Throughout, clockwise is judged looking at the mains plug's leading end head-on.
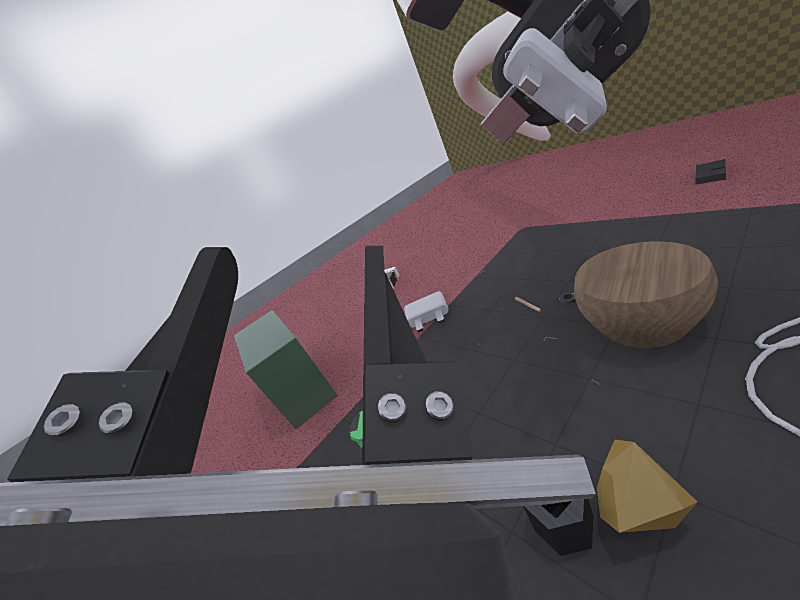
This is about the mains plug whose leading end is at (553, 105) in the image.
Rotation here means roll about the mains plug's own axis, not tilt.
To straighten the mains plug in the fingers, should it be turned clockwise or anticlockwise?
clockwise
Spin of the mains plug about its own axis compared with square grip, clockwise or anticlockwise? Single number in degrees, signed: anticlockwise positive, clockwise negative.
5
